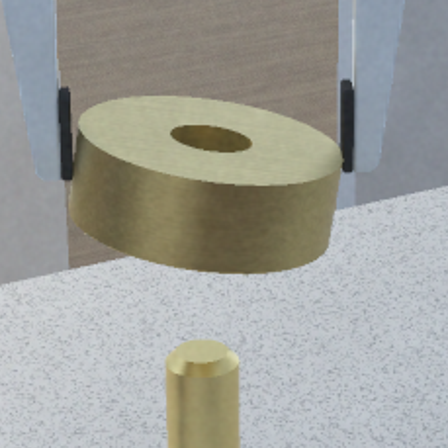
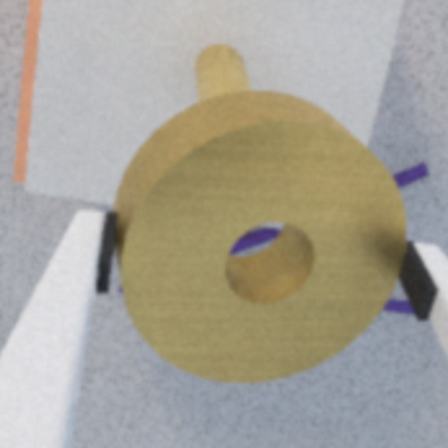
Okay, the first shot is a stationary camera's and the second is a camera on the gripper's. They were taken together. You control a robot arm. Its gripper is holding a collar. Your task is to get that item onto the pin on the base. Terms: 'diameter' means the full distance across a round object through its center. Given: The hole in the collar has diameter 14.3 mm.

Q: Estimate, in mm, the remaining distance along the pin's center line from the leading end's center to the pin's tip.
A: 26 mm
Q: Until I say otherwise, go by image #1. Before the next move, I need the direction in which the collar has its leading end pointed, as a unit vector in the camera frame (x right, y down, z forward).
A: [-0.14, 0.91, 0.40]
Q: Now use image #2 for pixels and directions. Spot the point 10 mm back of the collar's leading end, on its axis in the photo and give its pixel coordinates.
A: [260, 246]
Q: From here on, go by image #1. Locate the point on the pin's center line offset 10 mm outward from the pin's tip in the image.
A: [200, 301]
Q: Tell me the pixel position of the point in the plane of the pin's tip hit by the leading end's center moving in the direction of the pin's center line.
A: [201, 355]
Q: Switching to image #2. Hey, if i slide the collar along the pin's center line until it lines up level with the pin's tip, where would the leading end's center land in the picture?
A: [234, 158]
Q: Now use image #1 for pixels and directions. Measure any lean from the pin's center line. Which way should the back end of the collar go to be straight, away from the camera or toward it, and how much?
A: Toward the camera, 3 degrees.
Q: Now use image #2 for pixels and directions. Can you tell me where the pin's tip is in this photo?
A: [236, 150]
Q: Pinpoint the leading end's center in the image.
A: [245, 219]
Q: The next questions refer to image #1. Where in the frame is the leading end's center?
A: [199, 224]
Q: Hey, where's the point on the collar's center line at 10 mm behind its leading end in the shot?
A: [206, 170]
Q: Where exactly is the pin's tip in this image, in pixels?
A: [201, 350]
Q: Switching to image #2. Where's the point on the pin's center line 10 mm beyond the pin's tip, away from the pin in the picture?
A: [240, 171]
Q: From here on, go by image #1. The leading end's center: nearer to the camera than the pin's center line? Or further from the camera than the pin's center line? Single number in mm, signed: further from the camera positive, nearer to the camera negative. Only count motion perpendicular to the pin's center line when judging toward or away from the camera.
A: -2
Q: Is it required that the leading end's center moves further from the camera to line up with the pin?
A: yes
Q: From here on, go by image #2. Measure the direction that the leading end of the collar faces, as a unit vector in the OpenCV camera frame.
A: [-0.11, -0.38, 0.92]
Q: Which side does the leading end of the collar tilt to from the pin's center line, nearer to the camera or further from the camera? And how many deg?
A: 0°
